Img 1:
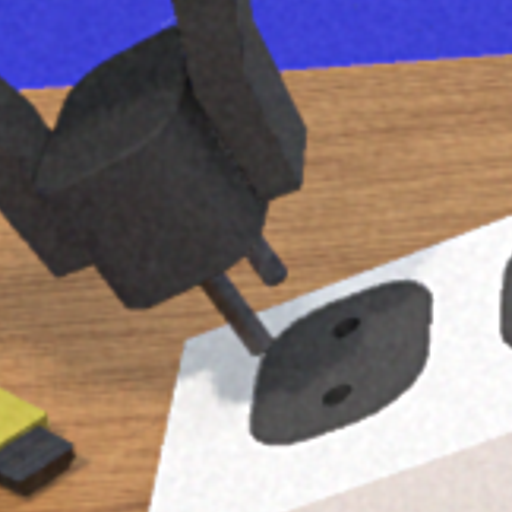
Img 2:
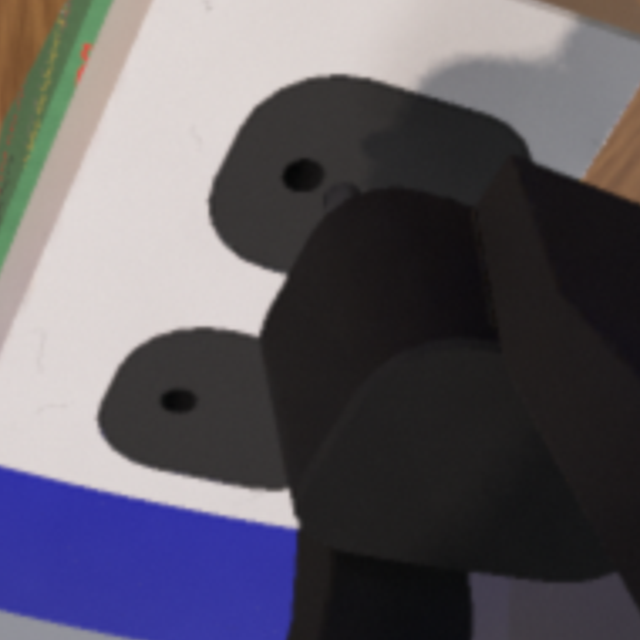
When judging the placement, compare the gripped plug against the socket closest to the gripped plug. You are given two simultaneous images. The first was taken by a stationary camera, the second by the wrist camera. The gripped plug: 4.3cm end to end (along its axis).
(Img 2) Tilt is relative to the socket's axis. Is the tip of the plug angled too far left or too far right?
Too far left

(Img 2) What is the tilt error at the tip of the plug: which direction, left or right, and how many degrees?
Left, 4°

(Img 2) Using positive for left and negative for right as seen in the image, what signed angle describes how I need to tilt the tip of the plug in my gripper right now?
-4°

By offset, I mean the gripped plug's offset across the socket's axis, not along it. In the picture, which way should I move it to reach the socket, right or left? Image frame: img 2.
left

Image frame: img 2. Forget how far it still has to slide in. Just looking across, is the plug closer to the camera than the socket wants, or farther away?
closer

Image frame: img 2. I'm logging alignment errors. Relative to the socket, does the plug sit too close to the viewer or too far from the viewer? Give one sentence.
It sits too close to the viewer.

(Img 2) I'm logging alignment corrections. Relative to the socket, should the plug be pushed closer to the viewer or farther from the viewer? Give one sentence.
It should be pushed farther from the viewer.

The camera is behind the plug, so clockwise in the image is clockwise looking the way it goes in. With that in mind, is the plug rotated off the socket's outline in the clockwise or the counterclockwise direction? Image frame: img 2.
It's rotated off in the clockwise direction.

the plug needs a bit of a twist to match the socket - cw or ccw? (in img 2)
ccw

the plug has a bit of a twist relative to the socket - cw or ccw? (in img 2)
cw

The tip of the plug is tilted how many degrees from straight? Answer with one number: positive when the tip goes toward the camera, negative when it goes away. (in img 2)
-5°

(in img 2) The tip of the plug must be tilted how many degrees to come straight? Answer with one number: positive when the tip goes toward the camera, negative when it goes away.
+5°
